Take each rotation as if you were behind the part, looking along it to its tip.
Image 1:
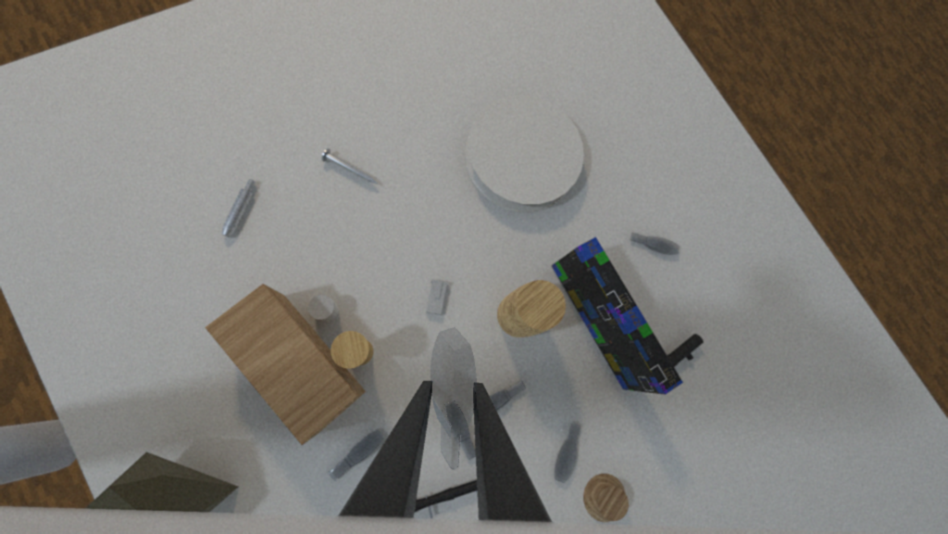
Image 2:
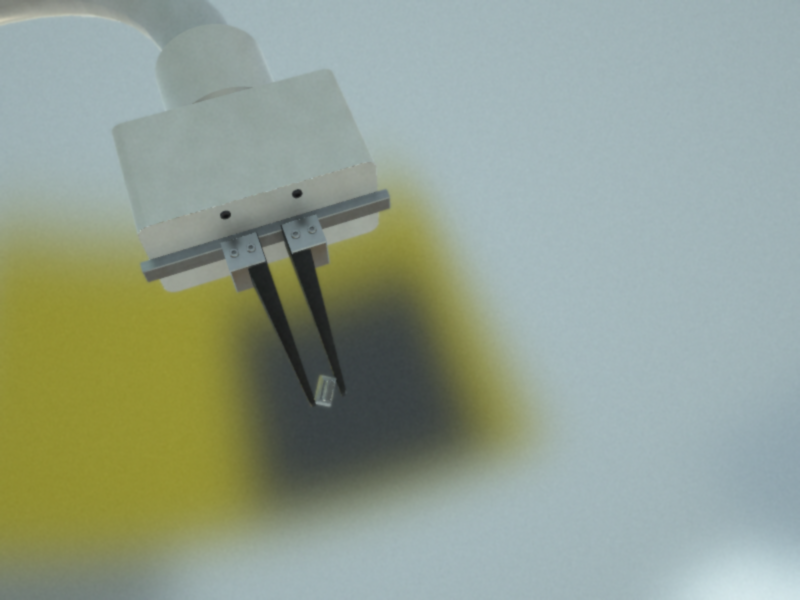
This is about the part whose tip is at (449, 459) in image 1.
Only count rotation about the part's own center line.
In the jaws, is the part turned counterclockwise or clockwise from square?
Counterclockwise
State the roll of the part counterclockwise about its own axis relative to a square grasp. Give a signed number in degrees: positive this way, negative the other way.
31
